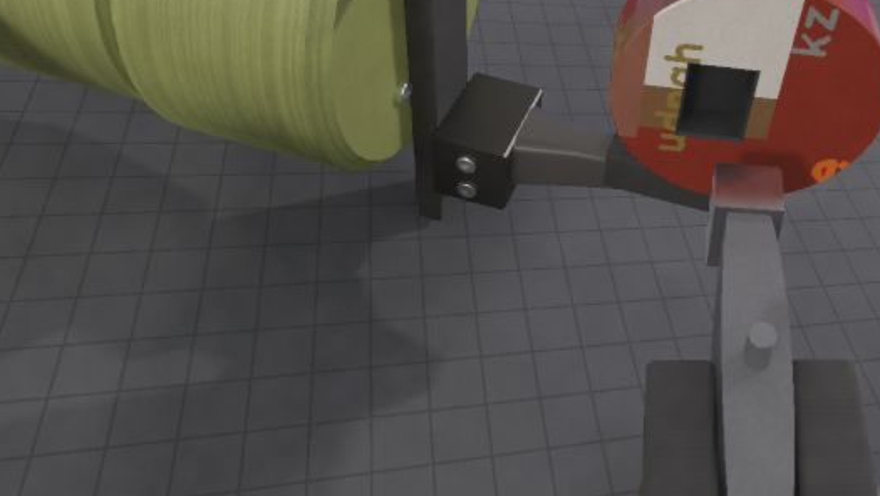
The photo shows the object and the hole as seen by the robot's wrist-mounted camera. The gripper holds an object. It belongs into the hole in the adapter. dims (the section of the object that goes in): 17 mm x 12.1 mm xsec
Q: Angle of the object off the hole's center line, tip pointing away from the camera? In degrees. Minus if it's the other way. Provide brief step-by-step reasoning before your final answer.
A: Tip at (742, 192)
50 mm back along its center line: (751, 459)
If it were straight, that would be at (760, 452)
The difference has a component of 6.9 px away from the camera
At about 3.51 px/mm, that's 6.9 / 3.51 = 2.0 mm
Its back end leans asin(2.0 / 50) = 2° that way, so its tip points toward the camera
So: -2
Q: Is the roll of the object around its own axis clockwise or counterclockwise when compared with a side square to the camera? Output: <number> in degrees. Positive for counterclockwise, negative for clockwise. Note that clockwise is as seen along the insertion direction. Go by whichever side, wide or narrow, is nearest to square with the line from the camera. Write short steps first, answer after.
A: Across its tip, its midline runs from (714, 190) to (771, 194)
Square to the camera, that would run from (714, 192) to (771, 191)
So it's rolled about 8° clockwise
So: -8
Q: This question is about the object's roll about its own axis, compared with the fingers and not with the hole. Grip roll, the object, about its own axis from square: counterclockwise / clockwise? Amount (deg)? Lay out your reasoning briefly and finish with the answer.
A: Across its tip, its midline runs from (714, 190) to (771, 194)
Square in the fingers, that would run from (714, 191) to (771, 192)
So it's rolled about 4° clockwise
So: 4° clockwise
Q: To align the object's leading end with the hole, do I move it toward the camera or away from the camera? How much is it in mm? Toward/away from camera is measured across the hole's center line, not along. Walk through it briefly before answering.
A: Tip at (742, 192), hole at (716, 104)
Gap along the axis ≈ 13.2 mm
Pushed straight in, it lands at (739, 143)
Its miss has a component of 40.2 px away from the camera
Scale that way ≈ 3.77 px/mm
Offset = 40.2 / 3.77 = 10.7 mm
So: 10.7 mm toward
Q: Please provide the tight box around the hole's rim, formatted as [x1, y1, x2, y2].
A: [677, 65, 756, 140]
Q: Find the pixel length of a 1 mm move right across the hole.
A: 5.2
